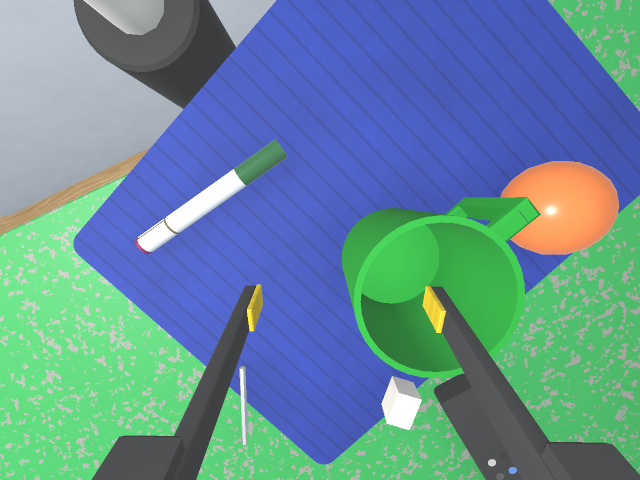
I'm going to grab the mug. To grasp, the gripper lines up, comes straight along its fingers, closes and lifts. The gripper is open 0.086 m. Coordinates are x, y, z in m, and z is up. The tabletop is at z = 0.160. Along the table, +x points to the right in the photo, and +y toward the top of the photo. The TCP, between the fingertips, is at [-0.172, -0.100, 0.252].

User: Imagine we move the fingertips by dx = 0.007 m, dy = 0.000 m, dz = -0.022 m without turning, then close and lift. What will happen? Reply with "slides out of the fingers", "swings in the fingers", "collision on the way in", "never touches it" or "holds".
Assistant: holds
